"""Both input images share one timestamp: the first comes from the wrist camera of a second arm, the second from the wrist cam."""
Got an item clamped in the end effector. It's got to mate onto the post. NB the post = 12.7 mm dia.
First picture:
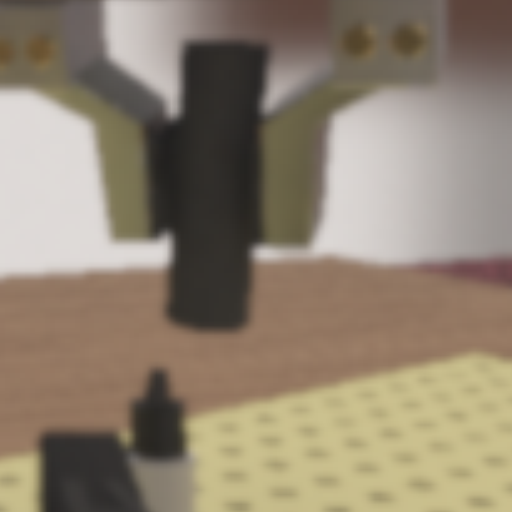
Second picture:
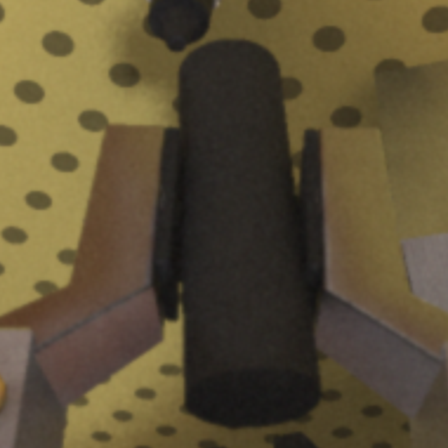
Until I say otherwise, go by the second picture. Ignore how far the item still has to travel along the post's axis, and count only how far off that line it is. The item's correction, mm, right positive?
-9.4 mm
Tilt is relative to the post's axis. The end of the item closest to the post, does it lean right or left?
It leans left.
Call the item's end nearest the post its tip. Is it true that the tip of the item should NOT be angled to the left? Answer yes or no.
yes
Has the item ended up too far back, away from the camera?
No
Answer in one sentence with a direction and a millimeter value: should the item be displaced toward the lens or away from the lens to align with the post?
It should be displaced 2.5 mm away from the lens.
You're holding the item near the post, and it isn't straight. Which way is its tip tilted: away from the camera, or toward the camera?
toward
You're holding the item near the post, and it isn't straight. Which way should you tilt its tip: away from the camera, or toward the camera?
away
